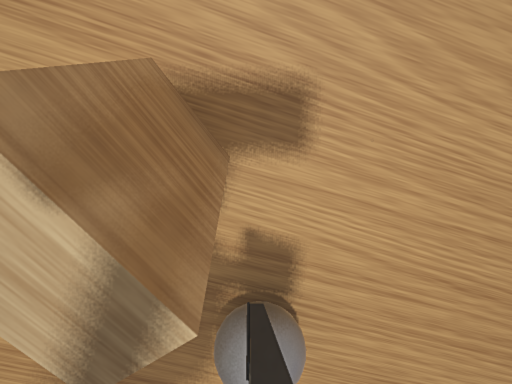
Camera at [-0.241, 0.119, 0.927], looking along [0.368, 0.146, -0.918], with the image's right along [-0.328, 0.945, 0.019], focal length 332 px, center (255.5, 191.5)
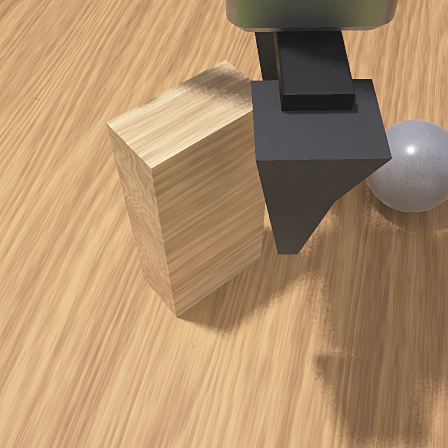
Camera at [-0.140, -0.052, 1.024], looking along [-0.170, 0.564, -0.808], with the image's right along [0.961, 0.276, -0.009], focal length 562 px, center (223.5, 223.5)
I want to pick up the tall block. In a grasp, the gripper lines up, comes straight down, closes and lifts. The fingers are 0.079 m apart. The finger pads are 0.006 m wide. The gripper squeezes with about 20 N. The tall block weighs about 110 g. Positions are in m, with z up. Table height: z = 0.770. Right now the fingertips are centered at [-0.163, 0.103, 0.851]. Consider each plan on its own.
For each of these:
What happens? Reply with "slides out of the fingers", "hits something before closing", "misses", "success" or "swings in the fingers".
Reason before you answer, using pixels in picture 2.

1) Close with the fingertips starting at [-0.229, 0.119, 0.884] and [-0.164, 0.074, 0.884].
Open fingertips: [132, 47] and [264, 160]
Their height above the table: 0.114 m
Way in: clear.
Between the pads: nothing. They close 0.003 m short of it.
Answer: misses

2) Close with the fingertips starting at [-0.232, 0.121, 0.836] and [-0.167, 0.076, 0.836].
Open fingertips: [141, 131] and [251, 238]
Their height above the table: 0.066 m
Way in: clear.
The fingers overlap it by 0.045 m from their tips.
Width at the pads: 0.029 m
Once gripped, the pads press on it head-on.
Weight: about 110 g
Center of mass: [198, 203], 0.002 m horizontally from the middle of where it's gripped
The pads can hold that.
Answer: success

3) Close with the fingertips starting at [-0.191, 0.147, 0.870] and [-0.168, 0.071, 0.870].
Open fingertips: [241, 50] and [248, 191]
Their height above the table: 0.100 m
Way in: clear.
The fingers overlap it by 0.011 m from their tips.
They meet a corner or a slope.
That's too steep for friction to hold.
Answer: slides out of the fingers

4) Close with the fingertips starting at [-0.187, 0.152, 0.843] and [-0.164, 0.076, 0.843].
Open fingertips: [252, 94] and [260, 228]
Their height above the table: 0.073 m
Way in: clear.
The fingers overlap it by 0.038 m from their tips.
They meet a corner or a slope.
That's too steep for friction to hold.
Answer: slides out of the fingers

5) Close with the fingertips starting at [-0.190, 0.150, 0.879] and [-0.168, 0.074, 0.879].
Open fingertips: [245, 30] and [253, 169]
Their height above the table: 0.109 m
Way in: clear.
The fingers overlap it by 0.002 m from their tips.
They meet a corner or a slope.
That's too steep for friction to hold.
Answer: slides out of the fingers
